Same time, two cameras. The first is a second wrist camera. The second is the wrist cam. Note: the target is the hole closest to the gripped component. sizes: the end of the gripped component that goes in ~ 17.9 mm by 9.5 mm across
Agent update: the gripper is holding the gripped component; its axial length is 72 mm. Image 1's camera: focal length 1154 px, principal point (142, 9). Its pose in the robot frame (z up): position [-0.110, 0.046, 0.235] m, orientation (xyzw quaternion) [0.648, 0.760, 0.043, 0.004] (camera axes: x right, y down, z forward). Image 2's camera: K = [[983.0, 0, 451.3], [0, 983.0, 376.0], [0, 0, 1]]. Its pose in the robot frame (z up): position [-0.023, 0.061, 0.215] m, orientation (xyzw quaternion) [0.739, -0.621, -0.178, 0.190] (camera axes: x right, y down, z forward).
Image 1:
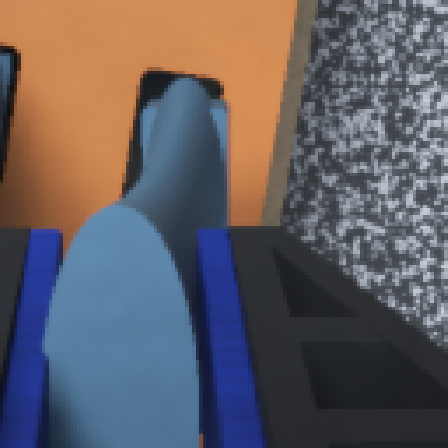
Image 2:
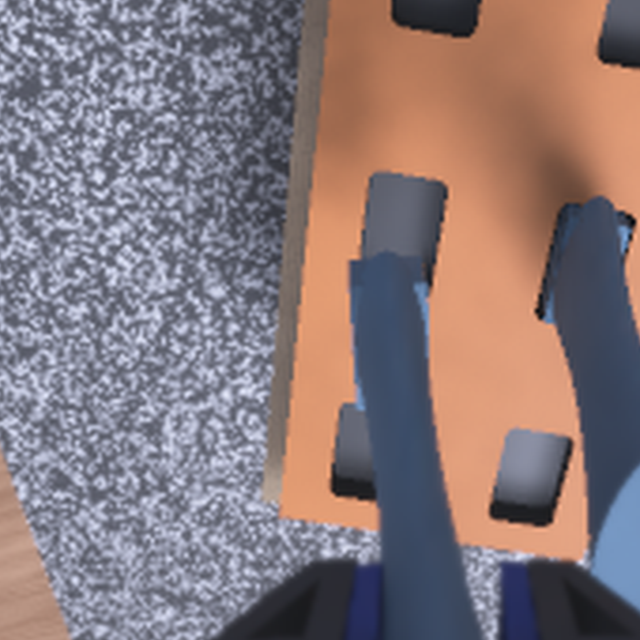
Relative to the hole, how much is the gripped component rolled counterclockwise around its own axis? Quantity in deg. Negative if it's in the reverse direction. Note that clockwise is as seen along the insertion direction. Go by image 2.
10

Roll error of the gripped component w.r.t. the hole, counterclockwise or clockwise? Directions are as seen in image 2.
counterclockwise

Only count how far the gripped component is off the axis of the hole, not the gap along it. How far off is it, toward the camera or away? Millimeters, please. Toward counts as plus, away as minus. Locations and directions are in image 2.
-1 mm

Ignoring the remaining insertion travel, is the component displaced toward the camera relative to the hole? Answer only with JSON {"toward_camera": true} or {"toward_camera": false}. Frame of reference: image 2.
{"toward_camera": false}

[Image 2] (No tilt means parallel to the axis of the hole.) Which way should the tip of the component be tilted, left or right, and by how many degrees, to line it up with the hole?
Right, 8 degrees

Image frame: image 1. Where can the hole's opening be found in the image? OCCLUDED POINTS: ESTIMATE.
(172, 143)

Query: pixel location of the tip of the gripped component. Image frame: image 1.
(189, 172)

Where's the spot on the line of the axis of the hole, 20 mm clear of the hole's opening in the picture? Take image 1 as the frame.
(184, 173)

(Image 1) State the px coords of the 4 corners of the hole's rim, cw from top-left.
(142, 66), (225, 79), (202, 220), (119, 208)

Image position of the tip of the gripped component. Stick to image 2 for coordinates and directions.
(386, 316)

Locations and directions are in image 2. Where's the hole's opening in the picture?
(400, 238)

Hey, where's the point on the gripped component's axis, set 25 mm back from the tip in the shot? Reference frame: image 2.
(400, 419)

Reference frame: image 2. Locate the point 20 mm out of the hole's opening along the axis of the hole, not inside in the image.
(390, 293)

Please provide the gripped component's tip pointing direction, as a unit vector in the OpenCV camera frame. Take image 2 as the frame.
[-0.12, -0.51, 0.85]

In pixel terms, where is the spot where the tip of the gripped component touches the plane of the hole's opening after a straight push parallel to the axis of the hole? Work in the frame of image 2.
(399, 245)

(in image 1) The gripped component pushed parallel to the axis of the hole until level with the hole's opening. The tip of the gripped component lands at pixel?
(173, 135)
